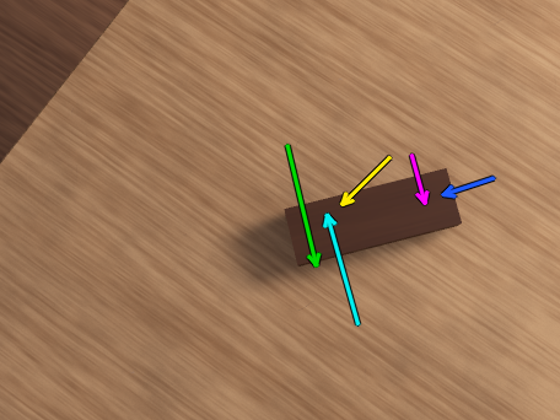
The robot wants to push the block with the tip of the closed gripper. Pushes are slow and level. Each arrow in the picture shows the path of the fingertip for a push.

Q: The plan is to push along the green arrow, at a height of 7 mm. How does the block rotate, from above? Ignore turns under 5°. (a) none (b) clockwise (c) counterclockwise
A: c
